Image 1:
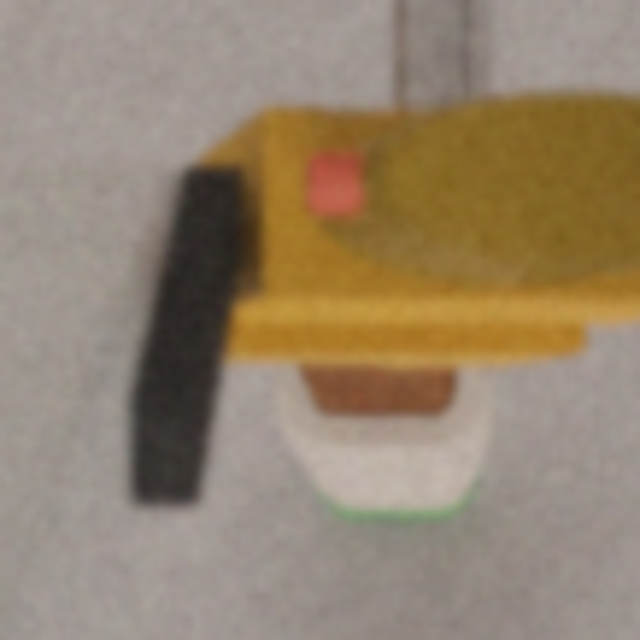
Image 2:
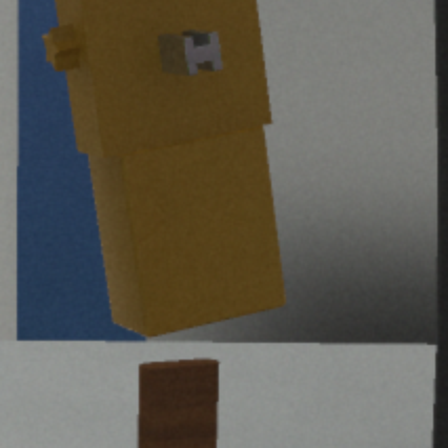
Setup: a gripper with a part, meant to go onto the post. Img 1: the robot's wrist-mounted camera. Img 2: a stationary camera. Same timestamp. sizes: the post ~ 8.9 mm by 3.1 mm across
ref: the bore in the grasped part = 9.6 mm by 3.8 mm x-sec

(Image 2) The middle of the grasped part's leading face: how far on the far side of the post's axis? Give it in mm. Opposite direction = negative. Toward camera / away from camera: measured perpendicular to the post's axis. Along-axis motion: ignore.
-2.4
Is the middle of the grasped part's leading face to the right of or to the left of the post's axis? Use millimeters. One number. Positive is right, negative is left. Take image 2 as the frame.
2.0
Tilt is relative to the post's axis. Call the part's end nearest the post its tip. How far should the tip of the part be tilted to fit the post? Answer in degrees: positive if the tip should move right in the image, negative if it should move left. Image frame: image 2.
-9°
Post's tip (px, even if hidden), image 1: (373, 332)
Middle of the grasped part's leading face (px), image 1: (354, 261)
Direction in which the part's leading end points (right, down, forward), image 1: [-0.17, 0.09, 0.98]
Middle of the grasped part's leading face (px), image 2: (199, 314)
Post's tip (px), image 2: (179, 363)
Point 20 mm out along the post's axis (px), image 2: (183, 175)
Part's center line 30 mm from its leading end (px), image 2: (159, 25)
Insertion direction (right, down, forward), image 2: [-0.02, 0.97, 0.26]
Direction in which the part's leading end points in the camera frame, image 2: [0.14, 0.95, 0.27]
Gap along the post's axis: 5.8 mm
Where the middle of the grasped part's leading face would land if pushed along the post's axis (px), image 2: (198, 369)
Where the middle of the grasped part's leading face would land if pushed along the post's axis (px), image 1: (356, 272)
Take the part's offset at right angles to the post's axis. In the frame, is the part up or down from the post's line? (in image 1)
It's up from the line in the frame.
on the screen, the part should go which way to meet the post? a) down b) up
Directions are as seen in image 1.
a
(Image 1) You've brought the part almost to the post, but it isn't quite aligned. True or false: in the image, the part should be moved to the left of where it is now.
False
